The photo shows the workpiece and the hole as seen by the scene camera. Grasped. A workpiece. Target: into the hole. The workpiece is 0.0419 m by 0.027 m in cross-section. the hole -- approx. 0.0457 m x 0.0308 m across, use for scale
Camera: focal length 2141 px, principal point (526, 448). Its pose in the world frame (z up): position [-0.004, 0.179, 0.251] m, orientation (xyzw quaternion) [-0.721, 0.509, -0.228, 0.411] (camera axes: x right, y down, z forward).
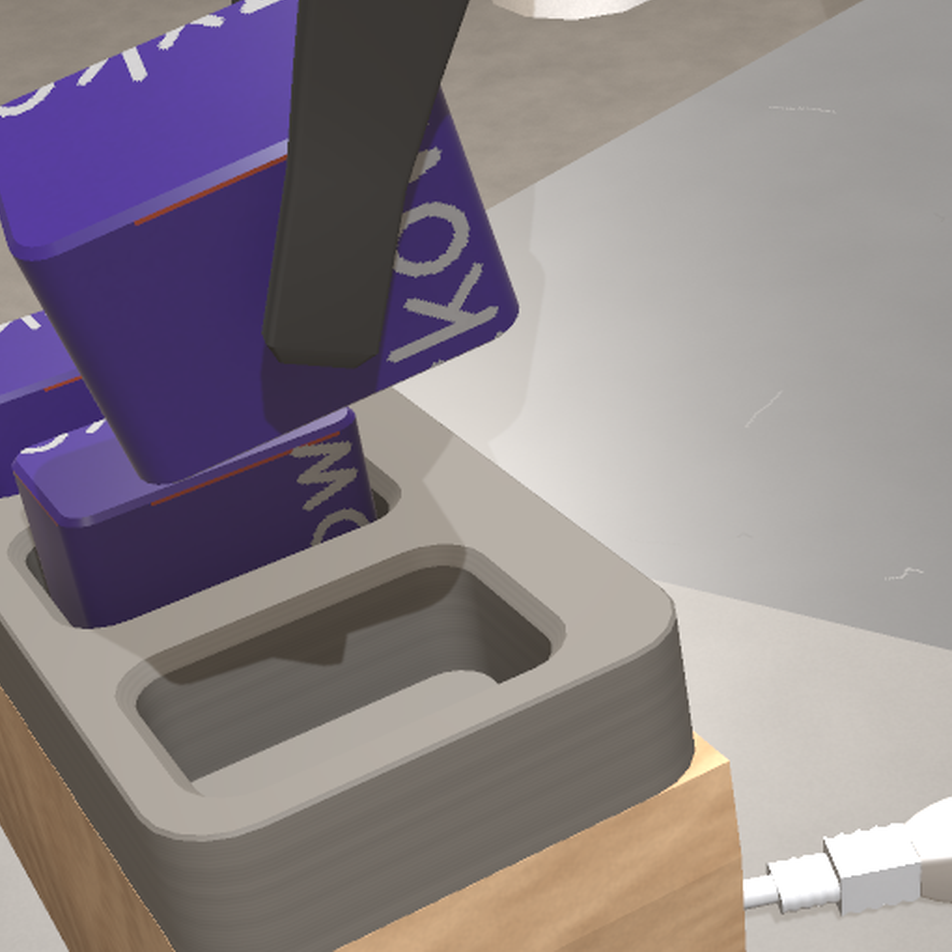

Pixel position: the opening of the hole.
(339, 660)
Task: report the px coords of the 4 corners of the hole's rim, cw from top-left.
(117, 678), (448, 542), (568, 642), (211, 800)
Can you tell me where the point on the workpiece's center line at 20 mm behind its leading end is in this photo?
(239, 190)
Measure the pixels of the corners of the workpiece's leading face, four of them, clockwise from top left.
(104, 347), (445, 195), (522, 327), (153, 493)
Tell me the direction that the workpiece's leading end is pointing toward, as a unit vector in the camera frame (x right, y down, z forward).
[0.26, 0.68, 0.69]
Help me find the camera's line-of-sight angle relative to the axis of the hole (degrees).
58
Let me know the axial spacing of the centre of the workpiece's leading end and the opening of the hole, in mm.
47.5
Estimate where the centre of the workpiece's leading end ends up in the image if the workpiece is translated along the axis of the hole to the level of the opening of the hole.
(388, 711)
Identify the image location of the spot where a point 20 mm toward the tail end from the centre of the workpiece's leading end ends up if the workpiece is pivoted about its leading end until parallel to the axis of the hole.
(266, 156)
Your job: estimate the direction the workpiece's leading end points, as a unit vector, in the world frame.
[0.24, -0.09, -0.97]
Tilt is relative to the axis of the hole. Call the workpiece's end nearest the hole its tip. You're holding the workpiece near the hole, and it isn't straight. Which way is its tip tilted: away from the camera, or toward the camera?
away
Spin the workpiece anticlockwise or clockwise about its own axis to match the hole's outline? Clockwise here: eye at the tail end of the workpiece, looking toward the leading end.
Anticlockwise
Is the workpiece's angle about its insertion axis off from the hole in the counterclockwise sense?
No.
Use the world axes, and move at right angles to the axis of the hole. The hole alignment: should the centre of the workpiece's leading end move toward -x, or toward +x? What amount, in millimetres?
8.2 mm +x
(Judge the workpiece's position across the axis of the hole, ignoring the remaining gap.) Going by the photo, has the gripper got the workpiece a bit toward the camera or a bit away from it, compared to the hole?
A bit toward the camera, 12.8 mm.
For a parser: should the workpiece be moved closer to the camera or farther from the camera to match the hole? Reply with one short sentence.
It should be moved farther from the camera.
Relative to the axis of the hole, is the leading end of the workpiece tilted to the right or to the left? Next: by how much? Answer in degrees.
10° right
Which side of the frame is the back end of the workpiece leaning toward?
Left
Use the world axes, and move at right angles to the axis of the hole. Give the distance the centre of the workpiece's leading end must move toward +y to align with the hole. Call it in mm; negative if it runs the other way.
10.6
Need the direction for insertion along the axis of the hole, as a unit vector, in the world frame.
[-0.07, -0.10, -0.99]
